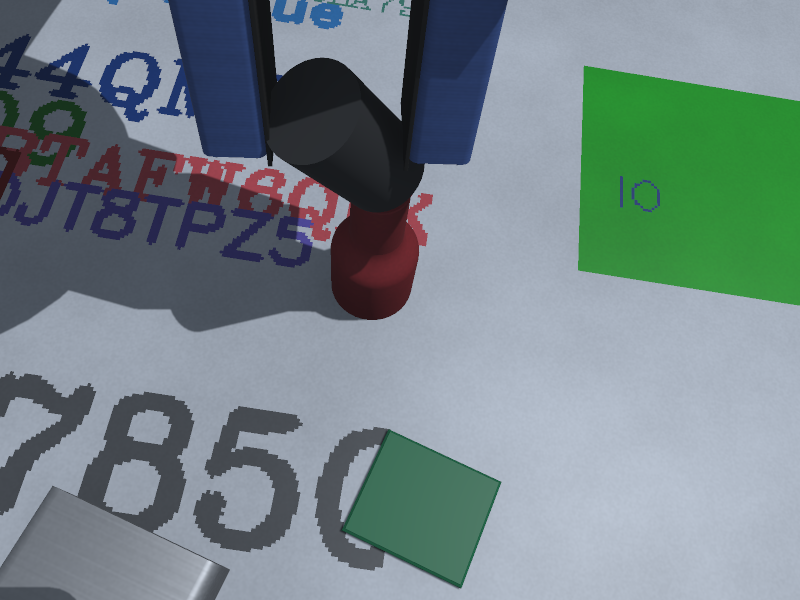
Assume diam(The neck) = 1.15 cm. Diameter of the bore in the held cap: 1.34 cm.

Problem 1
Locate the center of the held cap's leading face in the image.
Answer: (382, 168)

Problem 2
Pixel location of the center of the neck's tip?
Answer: (381, 188)

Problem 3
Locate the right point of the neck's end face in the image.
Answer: (411, 191)

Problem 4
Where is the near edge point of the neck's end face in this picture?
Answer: (378, 214)

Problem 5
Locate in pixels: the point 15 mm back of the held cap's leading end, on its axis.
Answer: (344, 138)

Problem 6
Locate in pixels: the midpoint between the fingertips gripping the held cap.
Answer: (339, 133)

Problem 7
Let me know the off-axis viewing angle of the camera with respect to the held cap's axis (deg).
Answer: 32

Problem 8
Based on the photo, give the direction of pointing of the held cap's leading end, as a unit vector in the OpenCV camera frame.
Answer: [0.39, 0.16, 0.91]

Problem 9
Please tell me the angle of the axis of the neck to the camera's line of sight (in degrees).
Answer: 34

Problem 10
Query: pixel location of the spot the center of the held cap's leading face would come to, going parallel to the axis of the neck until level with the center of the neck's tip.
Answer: (381, 181)

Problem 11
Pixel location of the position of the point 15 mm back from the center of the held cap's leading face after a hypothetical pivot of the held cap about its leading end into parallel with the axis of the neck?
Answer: (388, 114)

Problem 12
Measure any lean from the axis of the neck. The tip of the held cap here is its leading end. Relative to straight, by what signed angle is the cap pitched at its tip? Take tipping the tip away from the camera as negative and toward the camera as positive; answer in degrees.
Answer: -17°

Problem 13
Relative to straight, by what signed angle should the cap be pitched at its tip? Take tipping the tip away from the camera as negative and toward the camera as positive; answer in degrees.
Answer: +17°

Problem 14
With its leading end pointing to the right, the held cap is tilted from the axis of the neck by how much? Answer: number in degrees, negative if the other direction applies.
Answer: 26

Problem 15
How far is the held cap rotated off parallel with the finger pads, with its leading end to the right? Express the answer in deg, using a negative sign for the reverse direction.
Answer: 28

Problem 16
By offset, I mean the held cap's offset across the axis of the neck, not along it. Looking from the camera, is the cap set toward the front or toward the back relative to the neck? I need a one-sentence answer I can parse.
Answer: It is set toward the back.
